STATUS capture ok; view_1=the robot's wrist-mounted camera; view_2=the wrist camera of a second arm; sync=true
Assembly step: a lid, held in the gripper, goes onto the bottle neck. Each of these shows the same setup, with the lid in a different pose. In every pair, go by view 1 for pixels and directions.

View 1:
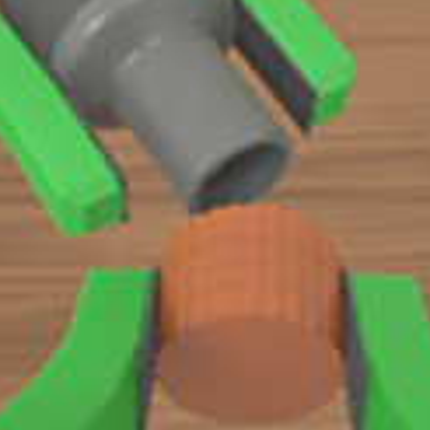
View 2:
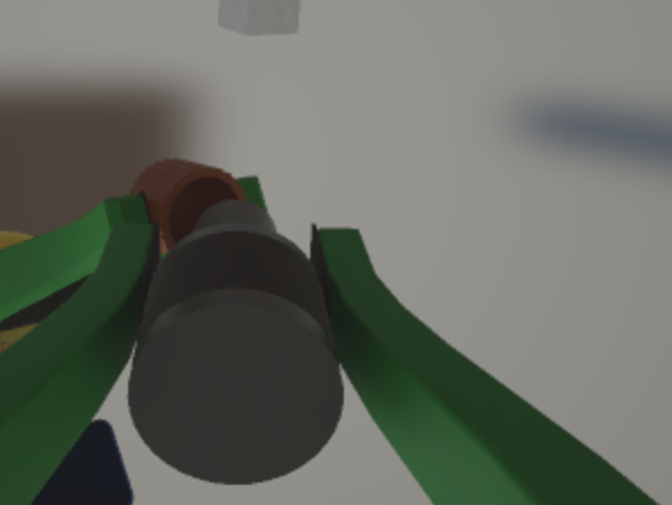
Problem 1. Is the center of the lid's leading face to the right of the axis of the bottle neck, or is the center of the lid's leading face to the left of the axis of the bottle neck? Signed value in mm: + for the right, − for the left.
-5

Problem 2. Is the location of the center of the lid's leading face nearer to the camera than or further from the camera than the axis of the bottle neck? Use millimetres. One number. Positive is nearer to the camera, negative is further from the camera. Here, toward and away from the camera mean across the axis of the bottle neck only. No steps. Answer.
3

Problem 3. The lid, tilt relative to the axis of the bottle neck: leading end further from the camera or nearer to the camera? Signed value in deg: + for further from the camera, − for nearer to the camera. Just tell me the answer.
23.9

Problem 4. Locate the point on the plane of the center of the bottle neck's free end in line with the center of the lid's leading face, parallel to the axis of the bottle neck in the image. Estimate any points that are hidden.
[201, 195]

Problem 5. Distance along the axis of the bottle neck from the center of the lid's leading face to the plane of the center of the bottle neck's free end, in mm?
11 mm

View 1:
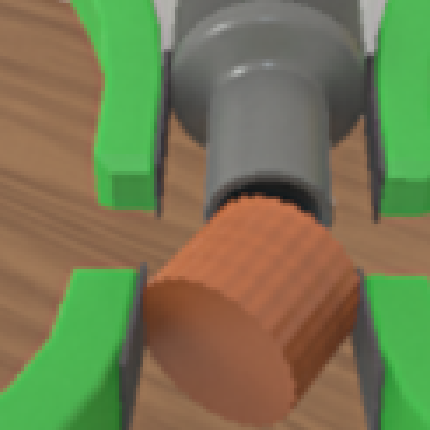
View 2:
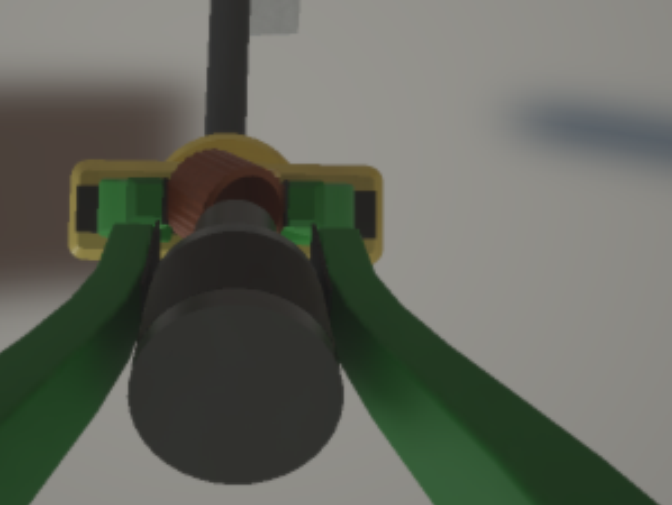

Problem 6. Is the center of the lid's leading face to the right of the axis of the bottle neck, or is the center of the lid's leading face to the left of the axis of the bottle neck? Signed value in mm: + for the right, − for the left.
2

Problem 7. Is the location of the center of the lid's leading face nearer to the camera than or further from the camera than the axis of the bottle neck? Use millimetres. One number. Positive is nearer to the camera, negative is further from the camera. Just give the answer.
-1

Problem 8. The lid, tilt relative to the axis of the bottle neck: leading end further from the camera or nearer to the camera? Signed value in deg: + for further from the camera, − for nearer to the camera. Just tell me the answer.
5.7

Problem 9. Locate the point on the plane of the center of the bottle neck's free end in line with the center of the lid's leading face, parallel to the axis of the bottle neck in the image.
[284, 224]

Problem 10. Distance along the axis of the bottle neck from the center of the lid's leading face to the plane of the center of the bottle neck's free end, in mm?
8 mm

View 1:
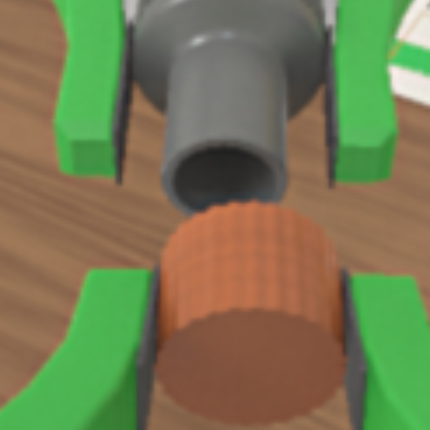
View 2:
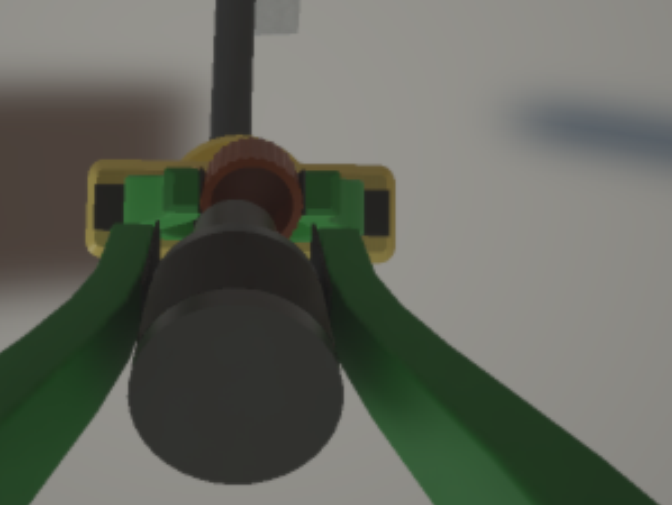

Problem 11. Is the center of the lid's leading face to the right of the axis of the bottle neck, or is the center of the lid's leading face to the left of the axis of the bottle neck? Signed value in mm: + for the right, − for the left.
3

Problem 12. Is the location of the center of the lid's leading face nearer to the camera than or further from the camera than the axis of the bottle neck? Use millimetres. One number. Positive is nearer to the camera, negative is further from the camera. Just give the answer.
-1

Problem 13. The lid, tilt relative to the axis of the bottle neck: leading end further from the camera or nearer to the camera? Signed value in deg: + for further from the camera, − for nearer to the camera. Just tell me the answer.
2.5

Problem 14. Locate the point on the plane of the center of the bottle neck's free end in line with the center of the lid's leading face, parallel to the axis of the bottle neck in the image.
[250, 192]

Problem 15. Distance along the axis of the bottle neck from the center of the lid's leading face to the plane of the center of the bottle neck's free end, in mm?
12 mm
